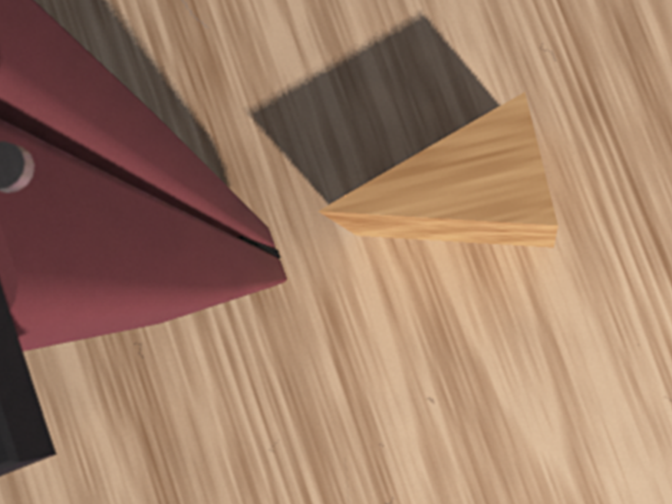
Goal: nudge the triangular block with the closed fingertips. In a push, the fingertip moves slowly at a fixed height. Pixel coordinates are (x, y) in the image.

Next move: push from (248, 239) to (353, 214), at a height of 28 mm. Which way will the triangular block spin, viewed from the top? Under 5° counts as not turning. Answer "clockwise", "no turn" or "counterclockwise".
no turn
